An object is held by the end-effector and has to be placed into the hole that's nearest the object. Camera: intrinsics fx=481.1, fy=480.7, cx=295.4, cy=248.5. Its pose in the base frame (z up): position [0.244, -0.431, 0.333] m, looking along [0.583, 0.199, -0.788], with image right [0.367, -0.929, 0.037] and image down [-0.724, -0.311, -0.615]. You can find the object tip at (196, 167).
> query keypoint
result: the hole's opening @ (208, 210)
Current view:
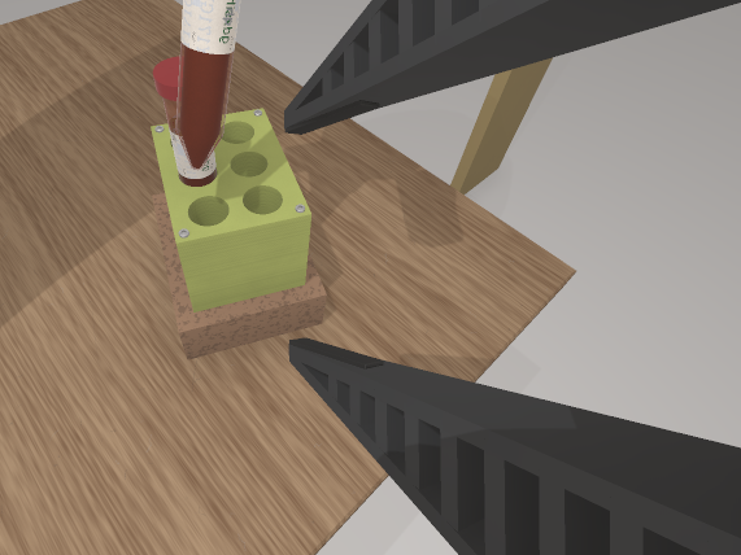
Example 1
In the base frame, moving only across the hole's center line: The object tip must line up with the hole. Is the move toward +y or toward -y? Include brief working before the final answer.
Move to the right ≈ 2.8 mm, along [0.57, -0.82, 0.00]
Move away from the viewer ≈ 1.4 mm, along [0.82, 0.57, 0.00]
y: 2.8 × -0.82 + 1.4 × 0.57 = -1.5 mm
=> -y

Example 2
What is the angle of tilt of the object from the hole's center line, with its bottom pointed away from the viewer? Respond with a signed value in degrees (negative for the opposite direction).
-10

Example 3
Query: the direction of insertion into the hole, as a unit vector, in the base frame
[0.00, 0.00, -1.00]

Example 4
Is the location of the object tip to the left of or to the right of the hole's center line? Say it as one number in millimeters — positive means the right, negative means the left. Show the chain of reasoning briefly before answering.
Bottom at (196, 167), hole at (208, 210)
Gap along the axis ≈ 36.4 mm
Pushed straight in, it lands at (204, 213)
Its miss has a component of 4.8 px to the left
Scale that way ≈ 1.7 px/mm
Offset = 4.8 / 1.7 = 2.8 mm
=> -2.8

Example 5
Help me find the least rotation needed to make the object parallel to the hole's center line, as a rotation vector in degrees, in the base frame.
[-5, -15, 0]

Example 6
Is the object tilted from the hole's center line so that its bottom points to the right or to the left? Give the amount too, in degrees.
left, 13 deg

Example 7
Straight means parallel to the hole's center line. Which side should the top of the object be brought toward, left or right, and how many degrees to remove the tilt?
Left, 13°

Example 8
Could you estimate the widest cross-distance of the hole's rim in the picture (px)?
42 px

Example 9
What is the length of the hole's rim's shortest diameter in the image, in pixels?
30 px

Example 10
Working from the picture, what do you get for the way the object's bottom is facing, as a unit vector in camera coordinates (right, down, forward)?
[-0.21, 0.76, 0.62]

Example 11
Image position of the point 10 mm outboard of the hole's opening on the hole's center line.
(206, 199)

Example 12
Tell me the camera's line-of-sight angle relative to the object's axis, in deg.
59 deg

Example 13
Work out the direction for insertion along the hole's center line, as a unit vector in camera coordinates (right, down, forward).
[-0.04, 0.62, 0.79]

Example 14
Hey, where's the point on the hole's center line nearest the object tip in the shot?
(201, 164)

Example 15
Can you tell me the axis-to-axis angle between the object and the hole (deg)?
16 deg
